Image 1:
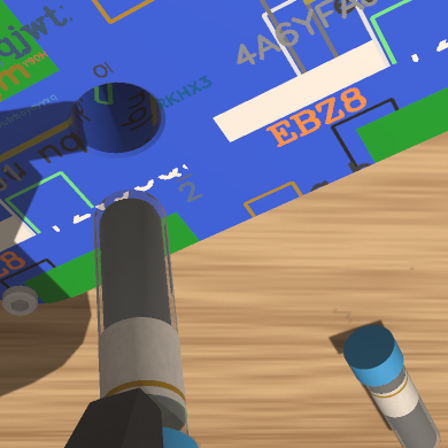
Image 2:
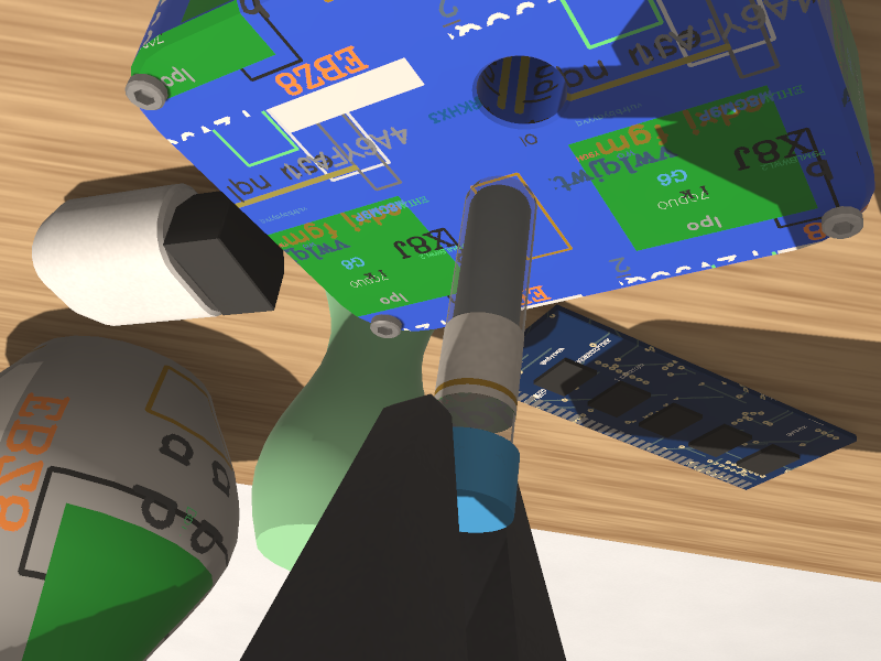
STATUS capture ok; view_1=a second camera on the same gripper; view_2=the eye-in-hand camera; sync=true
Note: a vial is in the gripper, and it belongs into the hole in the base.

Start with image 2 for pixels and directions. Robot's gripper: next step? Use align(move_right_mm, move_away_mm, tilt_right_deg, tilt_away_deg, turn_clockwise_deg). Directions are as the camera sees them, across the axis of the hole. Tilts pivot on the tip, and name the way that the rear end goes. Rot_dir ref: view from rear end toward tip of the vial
align(0.8, -0.4, 0, 0, 0)
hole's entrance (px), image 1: (116, 121)
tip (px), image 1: (129, 213)
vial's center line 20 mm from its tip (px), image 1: (139, 353)
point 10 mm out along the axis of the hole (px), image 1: (120, 177)
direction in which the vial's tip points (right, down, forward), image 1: [-0.06, -0.77, 0.63]
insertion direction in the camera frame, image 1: [-0.06, -0.77, 0.63]
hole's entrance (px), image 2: (521, 93)
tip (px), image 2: (501, 197)
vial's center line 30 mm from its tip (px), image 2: (471, 431)
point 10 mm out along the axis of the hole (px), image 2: (513, 154)
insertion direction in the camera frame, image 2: [0.13, -0.83, 0.54]
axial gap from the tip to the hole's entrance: 16 mm
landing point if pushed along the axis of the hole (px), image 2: (514, 95)
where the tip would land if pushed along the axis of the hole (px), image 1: (122, 118)

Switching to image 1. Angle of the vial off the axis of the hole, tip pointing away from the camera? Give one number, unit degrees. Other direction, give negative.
0

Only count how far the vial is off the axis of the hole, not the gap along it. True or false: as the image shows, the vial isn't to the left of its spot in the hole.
True

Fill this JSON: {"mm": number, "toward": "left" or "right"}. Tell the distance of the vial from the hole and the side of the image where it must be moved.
{"mm": 1, "toward": "left"}
